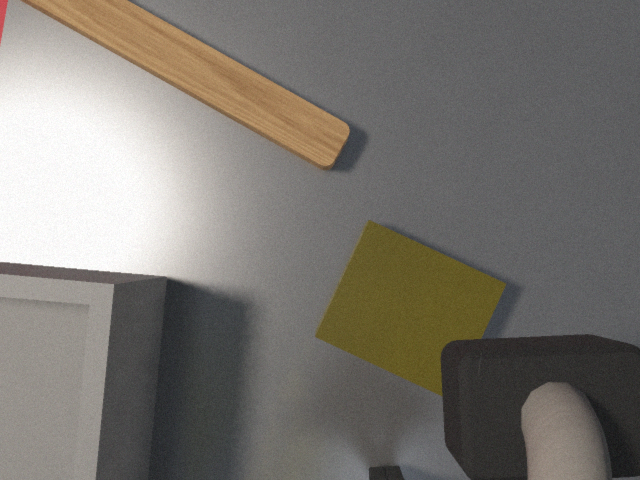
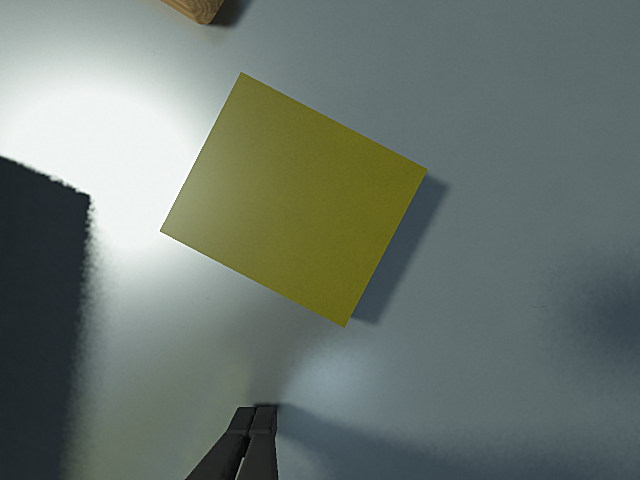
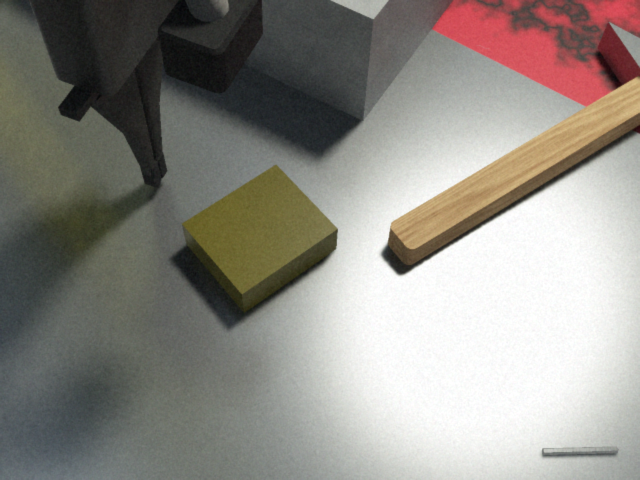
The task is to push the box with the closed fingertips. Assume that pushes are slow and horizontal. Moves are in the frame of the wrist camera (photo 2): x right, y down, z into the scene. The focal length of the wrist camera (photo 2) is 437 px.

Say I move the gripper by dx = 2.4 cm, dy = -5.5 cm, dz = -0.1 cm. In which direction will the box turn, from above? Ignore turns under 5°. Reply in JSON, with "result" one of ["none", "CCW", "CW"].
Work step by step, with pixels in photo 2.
The push goes from (257, 418) to (332, 248).
In photo 2, it goes mostly up.
The center of mass is at (295, 202).
The push's line passes right of the center of mass.
Pushing up, right of the center of mass, turns it counterclockwise.
Answer: {"result": "CCW"}
